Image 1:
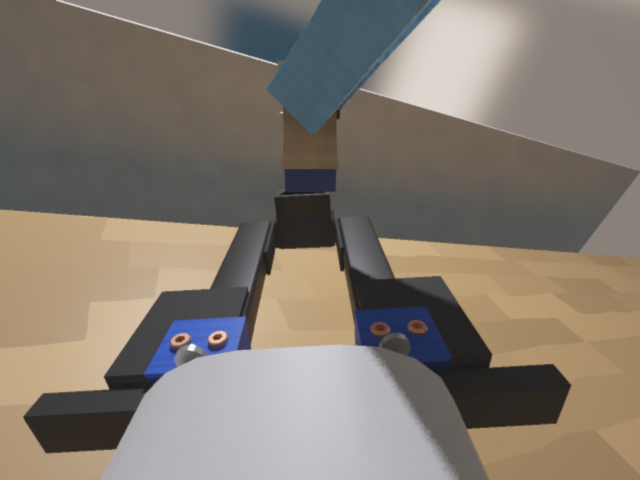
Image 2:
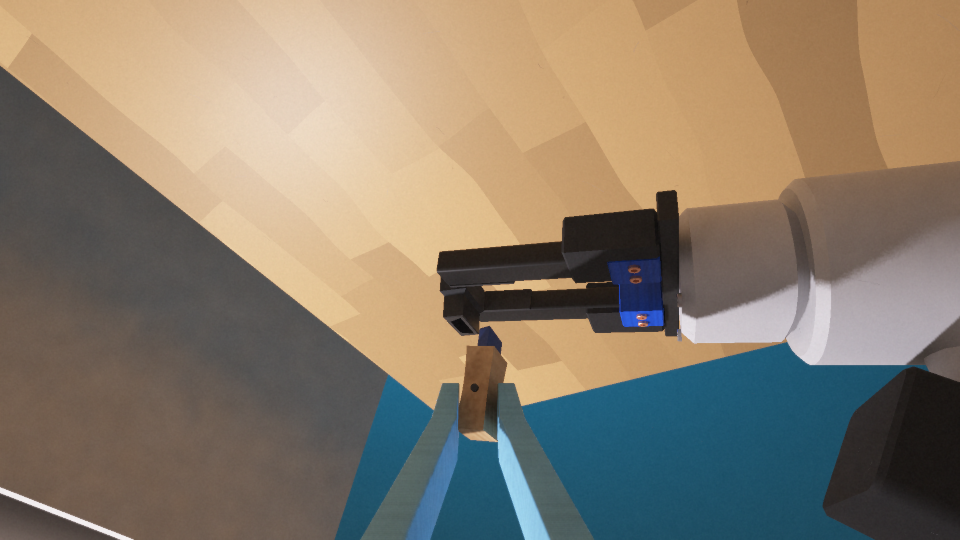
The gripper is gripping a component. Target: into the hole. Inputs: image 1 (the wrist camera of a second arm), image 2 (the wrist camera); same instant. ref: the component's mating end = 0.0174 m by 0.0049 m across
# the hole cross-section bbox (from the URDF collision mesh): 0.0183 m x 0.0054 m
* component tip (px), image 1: (310, 190)
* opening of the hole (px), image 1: (302, 191)
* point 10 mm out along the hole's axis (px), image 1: (300, 167)
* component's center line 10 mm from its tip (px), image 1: (310, 161)
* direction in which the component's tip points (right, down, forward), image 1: [0.00, 0.91, 0.42]
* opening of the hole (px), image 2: (461, 326)
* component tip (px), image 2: (490, 334)
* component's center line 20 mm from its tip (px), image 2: (483, 382)
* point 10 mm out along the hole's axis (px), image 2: (460, 349)
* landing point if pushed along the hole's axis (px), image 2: (490, 320)
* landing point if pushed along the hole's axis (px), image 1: (311, 206)
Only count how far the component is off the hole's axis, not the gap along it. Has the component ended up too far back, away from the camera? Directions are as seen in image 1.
No
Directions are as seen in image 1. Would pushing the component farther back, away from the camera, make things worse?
No
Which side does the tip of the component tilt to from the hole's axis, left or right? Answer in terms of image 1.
left
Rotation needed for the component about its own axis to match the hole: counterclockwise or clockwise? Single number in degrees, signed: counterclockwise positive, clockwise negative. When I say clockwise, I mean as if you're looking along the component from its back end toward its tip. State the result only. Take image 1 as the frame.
-1.0
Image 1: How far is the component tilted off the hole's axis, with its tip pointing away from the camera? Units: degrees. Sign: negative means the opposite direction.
-5.9
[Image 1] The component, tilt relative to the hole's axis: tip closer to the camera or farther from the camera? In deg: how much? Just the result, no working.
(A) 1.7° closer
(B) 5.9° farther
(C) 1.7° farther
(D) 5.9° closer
D
